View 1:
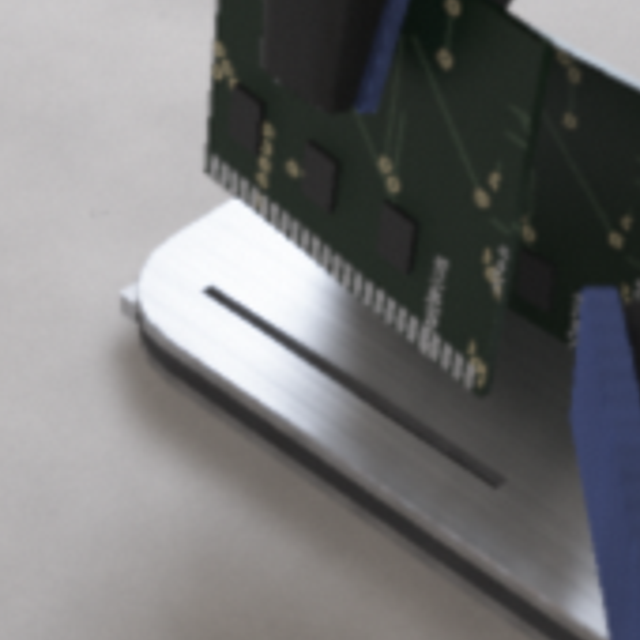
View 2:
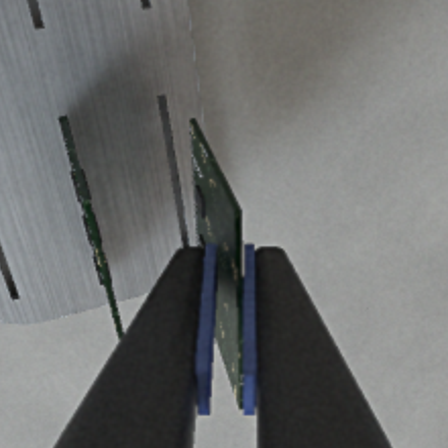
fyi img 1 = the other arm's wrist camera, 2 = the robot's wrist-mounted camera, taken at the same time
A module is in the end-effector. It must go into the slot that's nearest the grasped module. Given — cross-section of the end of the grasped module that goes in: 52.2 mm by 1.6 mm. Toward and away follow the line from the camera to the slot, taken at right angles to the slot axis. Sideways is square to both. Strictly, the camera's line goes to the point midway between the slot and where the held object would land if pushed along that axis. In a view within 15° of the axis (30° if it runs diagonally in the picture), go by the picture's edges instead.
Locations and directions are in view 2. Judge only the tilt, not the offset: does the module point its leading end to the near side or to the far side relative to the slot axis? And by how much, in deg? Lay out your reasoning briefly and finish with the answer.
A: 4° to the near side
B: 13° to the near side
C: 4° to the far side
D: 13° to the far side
If it were straight, the module would be seen about 34° from end-on
It's seen about 30° from end-on
Its rear end leans 34 - 30 = 4° to the near side, so its leading end points to the far side
=> C
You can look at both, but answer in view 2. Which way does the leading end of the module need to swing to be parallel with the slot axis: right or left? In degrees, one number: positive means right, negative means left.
-3
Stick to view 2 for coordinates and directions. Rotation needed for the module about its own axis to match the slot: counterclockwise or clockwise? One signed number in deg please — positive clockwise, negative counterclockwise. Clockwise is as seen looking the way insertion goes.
-5
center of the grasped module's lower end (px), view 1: x=340, y=279
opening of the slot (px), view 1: x=346, y=381
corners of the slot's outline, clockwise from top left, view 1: x=198, y=291, x=211, y=283, x=508, y=479, x=495, y=489
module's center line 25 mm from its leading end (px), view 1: x=360, y=114
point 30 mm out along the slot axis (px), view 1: x=348, y=198
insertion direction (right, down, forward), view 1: [0.02, 0.75, 0.67]
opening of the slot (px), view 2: x=175, y=181
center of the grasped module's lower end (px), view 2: x=197, y=210
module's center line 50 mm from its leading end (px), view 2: x=240, y=319
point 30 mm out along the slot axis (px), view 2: x=203, y=235
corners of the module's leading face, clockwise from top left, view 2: x=188, y=121, x=195, y=120, x=204, y=287, x=199, y=288
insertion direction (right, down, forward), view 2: [-0.31, -0.55, 0.77]
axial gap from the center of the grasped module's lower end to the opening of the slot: 18.4 mm
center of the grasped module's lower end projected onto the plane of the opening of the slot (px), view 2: x=180, y=178
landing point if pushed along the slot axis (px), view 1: x=339, y=388
